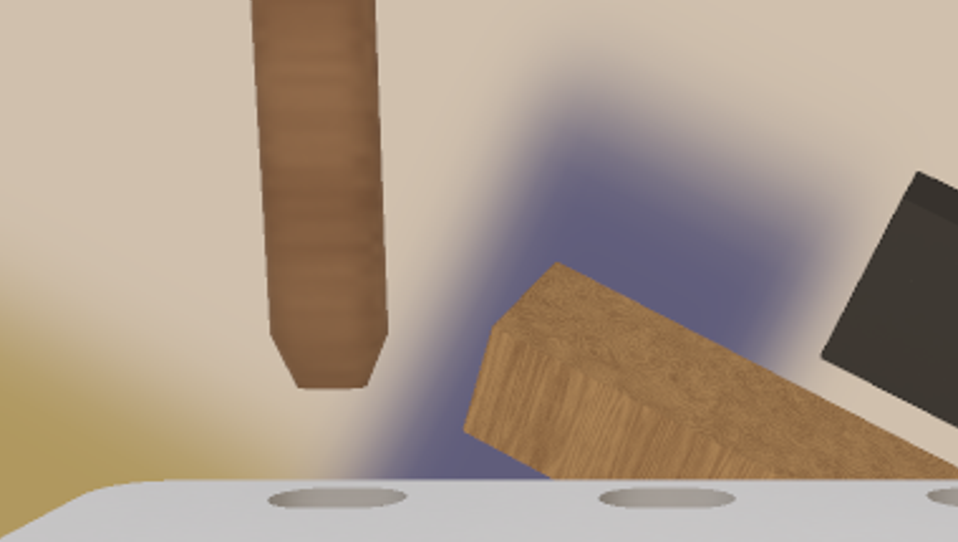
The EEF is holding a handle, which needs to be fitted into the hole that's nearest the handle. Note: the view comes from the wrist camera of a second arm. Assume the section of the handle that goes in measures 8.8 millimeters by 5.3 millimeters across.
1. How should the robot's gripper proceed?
It's lined up and straight, so slide it straight in.
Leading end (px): [332, 386]
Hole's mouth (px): [337, 497]
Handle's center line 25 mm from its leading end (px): [315, 40]
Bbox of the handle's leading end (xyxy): [297, 383, 367, 389]
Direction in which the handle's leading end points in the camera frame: [0.00, 0.98, 0.22]
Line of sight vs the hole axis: 78°
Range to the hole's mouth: 10.2 cm
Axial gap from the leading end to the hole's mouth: 8.7 mm
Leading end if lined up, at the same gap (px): [332, 386]
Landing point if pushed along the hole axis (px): [337, 497]
